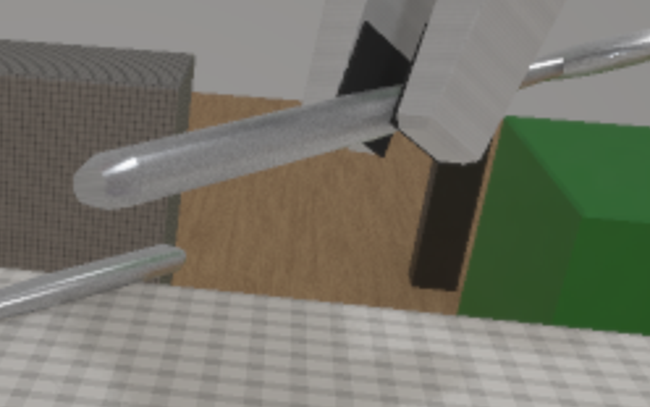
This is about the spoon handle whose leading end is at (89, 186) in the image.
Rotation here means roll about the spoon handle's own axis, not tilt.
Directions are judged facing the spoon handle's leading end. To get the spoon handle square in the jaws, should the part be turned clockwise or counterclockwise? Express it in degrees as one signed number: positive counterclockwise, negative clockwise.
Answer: -13
